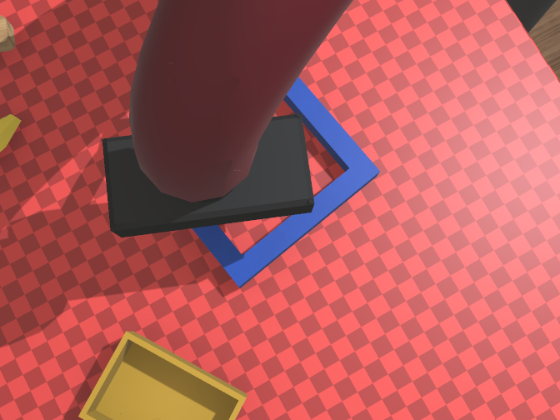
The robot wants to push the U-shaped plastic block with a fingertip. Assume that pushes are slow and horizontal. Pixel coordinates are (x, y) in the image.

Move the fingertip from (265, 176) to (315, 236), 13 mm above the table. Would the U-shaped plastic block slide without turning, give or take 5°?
Yes.
